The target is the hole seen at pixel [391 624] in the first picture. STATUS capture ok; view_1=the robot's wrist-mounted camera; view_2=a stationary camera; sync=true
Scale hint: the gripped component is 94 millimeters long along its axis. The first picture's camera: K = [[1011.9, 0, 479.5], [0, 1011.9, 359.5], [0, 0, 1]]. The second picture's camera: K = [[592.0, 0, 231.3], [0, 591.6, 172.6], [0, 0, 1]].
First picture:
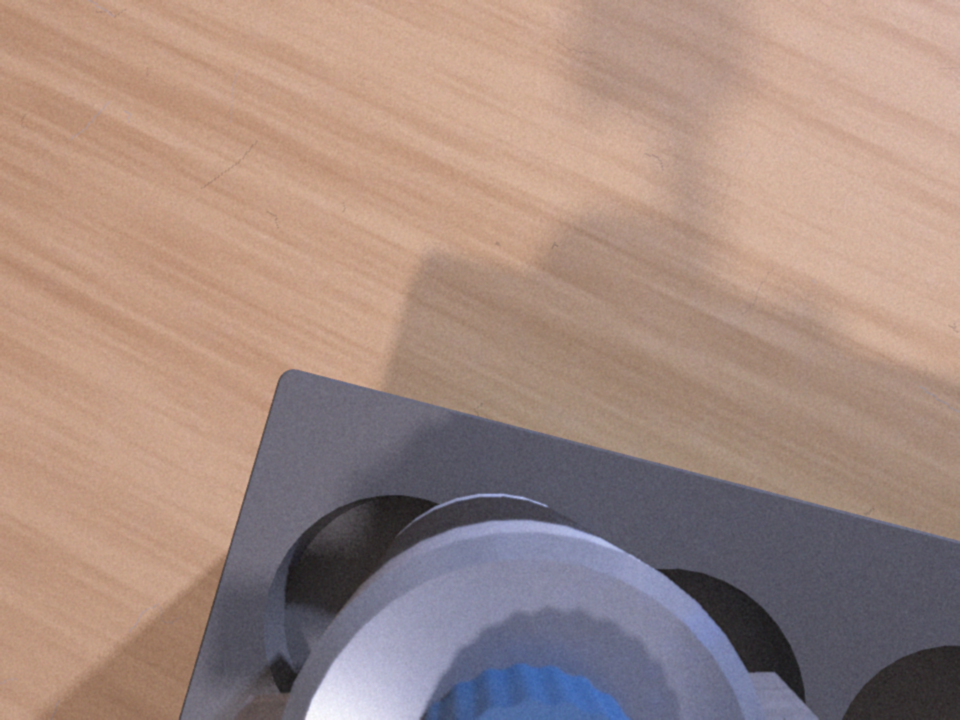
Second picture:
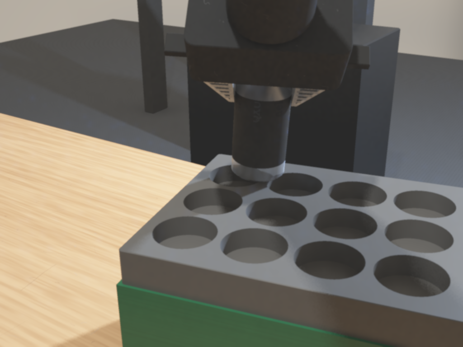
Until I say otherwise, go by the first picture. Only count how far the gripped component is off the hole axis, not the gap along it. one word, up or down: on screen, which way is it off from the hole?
up

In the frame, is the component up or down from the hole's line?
It's up from the line in the frame.

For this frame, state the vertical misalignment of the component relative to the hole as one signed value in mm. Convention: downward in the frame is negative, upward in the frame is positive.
+1 mm

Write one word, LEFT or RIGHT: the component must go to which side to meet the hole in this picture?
LEFT

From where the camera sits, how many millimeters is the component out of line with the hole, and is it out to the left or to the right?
17 mm, to the right

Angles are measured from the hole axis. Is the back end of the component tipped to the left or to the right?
right

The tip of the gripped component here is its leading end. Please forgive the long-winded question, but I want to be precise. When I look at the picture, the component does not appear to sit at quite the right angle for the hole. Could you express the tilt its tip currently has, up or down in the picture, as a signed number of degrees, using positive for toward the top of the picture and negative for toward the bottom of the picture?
+4°

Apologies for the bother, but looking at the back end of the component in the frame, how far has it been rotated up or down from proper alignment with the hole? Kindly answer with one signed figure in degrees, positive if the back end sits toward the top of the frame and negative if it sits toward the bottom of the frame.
-4°
